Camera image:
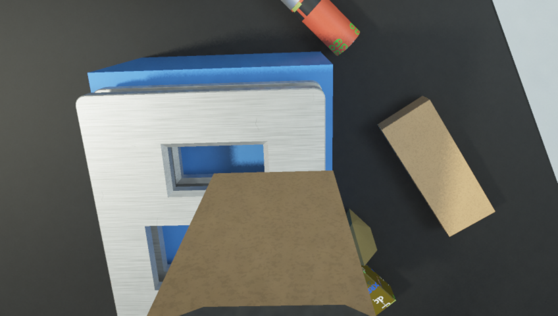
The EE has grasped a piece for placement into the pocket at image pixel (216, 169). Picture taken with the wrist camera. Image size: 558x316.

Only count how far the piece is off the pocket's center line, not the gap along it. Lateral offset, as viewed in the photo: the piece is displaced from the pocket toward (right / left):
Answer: Right
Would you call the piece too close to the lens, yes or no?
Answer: Yes
